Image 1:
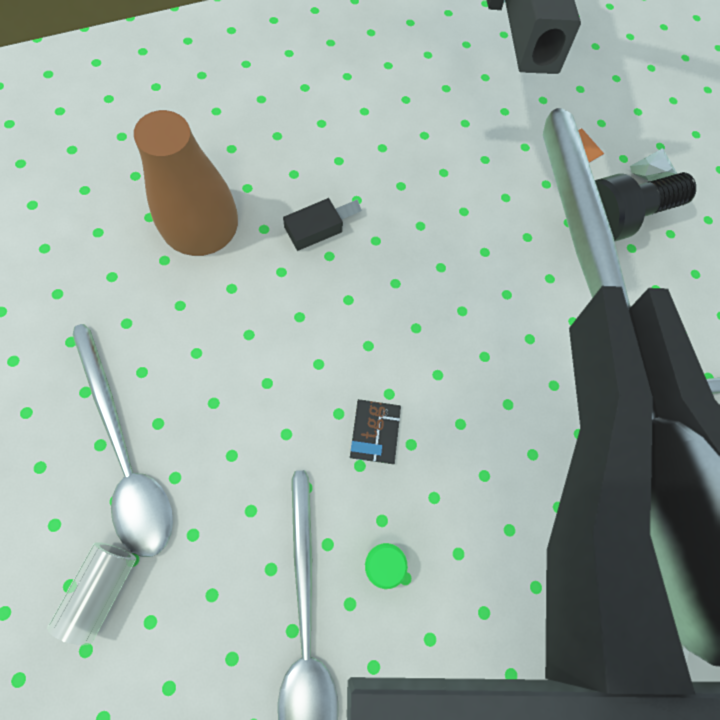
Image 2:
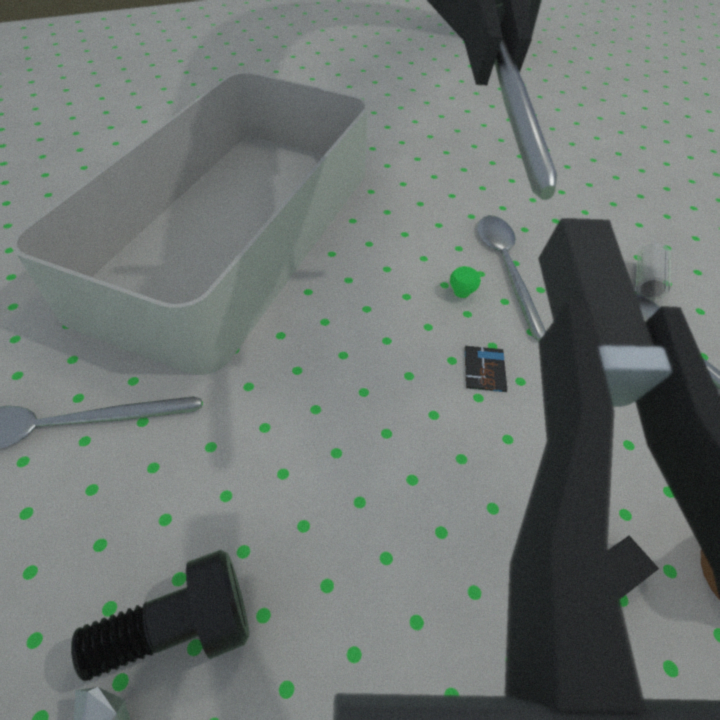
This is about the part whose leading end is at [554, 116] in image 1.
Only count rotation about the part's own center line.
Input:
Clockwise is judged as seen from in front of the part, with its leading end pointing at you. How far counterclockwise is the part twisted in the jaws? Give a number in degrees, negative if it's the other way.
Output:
11.1

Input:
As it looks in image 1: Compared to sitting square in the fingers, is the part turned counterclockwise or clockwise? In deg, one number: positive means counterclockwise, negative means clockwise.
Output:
-11.1
